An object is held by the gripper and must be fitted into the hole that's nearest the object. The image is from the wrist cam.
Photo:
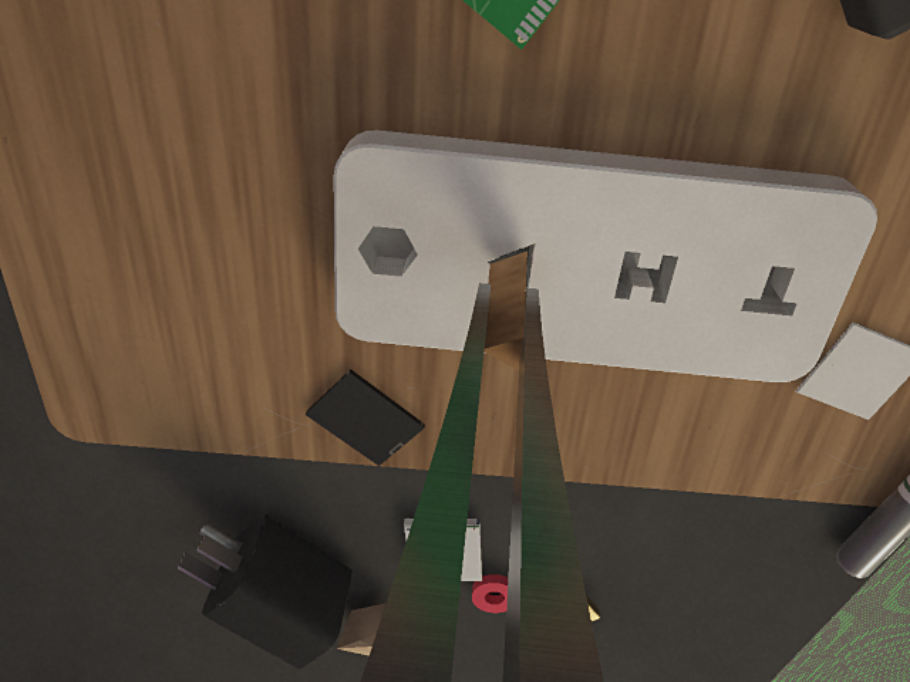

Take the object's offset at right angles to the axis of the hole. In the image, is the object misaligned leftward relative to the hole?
Yes
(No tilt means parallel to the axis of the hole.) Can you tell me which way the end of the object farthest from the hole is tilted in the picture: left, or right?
Left
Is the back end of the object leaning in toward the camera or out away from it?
away
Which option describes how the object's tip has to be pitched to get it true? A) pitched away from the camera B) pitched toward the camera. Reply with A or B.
A
